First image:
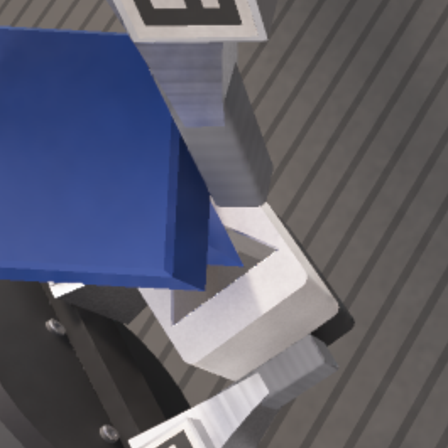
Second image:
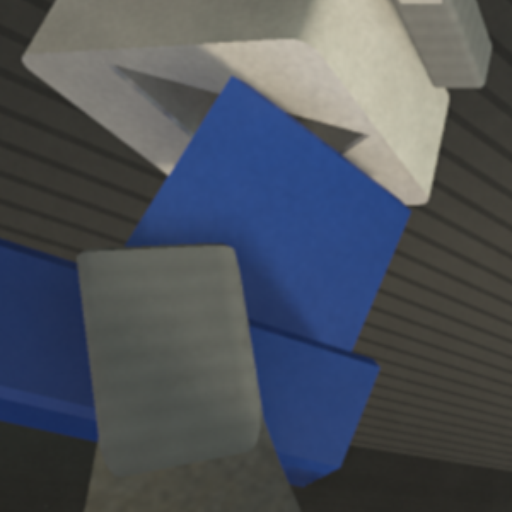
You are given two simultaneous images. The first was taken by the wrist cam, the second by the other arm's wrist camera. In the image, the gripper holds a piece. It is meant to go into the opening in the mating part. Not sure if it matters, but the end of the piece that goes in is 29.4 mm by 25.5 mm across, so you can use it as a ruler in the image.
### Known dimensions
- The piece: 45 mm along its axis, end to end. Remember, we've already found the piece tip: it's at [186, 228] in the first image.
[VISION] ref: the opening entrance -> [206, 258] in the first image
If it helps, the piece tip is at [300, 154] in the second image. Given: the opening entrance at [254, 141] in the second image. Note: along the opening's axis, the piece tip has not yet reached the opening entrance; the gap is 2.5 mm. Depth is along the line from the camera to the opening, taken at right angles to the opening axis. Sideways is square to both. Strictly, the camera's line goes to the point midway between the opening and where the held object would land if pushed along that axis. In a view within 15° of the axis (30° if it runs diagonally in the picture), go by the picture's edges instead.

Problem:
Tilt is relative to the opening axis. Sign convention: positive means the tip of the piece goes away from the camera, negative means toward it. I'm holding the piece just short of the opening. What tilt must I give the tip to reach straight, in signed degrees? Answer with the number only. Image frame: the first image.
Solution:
-9.5
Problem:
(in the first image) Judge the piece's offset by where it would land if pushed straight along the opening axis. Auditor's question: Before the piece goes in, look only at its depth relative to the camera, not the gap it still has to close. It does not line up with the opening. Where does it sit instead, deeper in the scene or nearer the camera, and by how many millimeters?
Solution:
Deeper in the scene, 7.1 mm
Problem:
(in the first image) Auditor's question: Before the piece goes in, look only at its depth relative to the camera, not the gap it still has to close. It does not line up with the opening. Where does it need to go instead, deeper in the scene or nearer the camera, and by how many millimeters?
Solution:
Nearer the camera, 7.1 mm
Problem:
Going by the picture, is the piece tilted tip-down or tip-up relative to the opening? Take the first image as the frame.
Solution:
tip-up
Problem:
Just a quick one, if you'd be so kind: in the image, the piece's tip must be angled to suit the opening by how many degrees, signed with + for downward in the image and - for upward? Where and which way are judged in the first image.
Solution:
+3.4°
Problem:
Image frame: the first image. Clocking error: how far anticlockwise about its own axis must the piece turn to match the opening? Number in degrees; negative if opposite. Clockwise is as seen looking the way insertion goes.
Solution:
39.2
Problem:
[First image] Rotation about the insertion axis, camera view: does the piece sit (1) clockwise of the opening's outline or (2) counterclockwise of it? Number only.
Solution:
1
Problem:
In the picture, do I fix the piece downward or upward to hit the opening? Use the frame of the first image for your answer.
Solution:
Fix it downward in the picture.
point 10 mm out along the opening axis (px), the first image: [182, 241]
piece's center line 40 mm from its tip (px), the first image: [76, 161]
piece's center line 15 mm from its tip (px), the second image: [256, 237]
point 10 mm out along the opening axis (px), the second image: [235, 194]
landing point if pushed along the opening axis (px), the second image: [305, 141]
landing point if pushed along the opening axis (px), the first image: [192, 233]
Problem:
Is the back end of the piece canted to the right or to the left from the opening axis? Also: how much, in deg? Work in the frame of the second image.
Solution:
left, 7.5 deg
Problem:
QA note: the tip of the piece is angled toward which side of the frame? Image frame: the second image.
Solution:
Right
